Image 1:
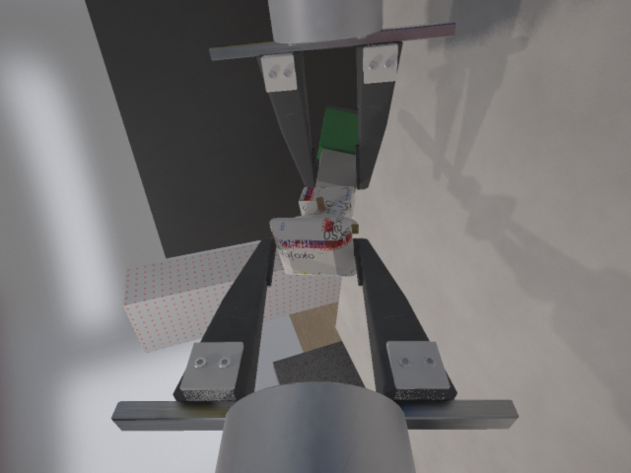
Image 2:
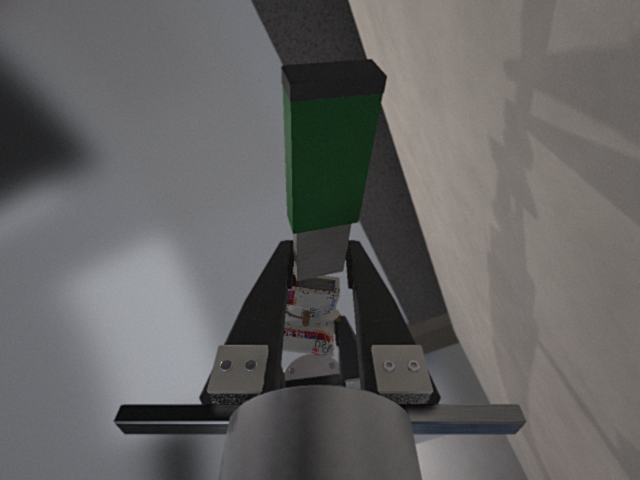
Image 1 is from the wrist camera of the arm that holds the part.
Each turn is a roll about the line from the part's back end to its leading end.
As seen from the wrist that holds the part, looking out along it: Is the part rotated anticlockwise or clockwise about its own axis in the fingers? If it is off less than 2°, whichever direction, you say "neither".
Anticlockwise

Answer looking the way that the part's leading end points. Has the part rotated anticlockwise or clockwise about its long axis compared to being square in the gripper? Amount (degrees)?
Anticlockwise, 9.4°
